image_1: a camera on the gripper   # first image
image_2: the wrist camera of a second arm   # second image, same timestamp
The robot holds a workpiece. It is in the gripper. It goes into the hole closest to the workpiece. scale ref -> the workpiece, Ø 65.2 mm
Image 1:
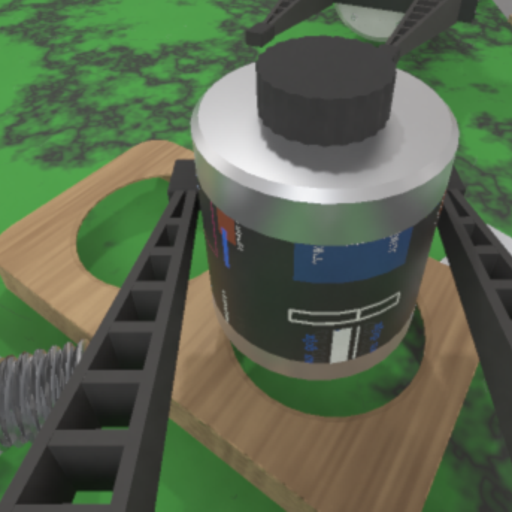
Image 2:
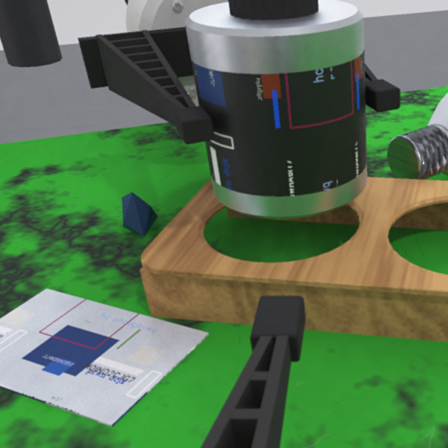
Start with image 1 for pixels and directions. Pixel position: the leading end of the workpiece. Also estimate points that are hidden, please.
(311, 288)
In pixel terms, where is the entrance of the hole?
(325, 315)
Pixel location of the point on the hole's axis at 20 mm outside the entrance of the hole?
(329, 278)
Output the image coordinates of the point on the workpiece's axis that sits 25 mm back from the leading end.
(314, 235)
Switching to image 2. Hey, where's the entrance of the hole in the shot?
(282, 220)
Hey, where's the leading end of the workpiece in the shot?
(291, 186)
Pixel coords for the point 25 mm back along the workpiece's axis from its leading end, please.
(285, 129)
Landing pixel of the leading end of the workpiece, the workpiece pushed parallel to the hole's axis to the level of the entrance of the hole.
(294, 217)
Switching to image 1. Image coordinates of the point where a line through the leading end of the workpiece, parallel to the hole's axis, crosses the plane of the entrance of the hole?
(309, 315)
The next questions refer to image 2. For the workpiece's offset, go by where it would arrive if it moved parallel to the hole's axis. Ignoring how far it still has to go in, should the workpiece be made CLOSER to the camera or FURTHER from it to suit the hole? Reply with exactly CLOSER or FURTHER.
CLOSER
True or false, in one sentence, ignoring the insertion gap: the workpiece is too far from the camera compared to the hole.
True, it is too far from the camera.
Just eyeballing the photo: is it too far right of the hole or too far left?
It's too far right.
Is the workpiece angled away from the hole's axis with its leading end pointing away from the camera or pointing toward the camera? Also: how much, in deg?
0°
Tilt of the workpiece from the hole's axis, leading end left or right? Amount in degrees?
0°
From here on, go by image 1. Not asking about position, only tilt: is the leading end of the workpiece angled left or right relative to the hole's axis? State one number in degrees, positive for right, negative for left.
0
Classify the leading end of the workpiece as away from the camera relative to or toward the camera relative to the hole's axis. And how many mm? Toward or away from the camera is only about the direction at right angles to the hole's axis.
0.8 mm toward
